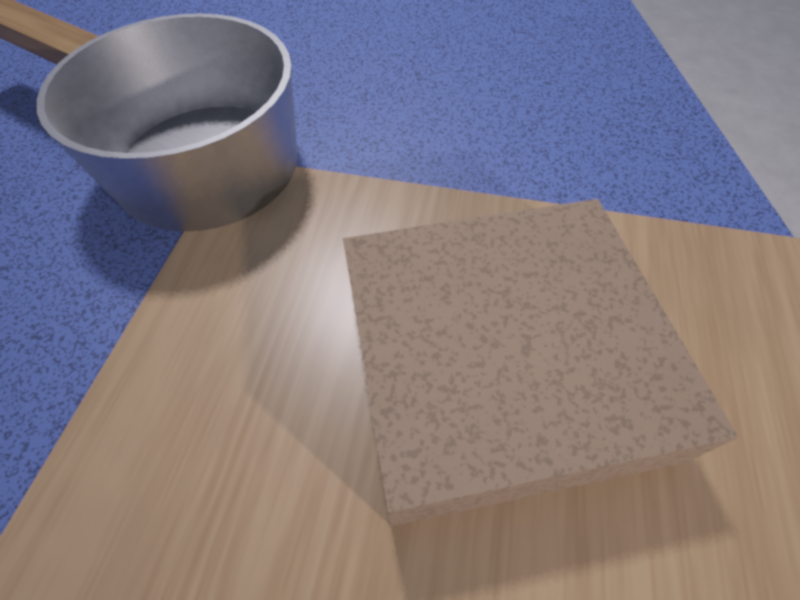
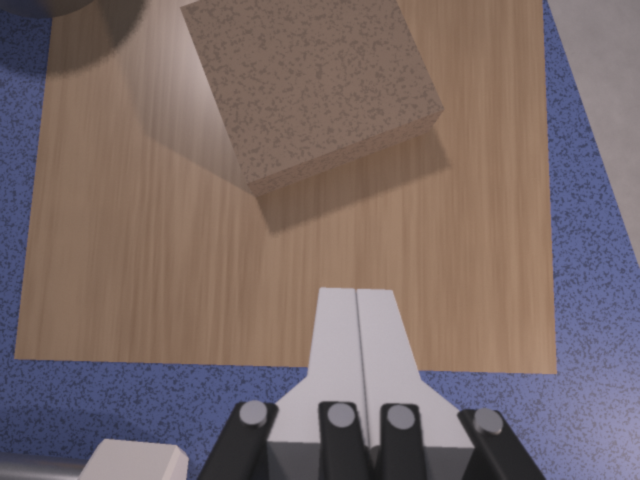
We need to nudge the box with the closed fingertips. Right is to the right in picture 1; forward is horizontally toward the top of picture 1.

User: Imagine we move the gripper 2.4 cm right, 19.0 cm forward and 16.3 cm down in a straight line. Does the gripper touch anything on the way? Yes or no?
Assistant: Yes
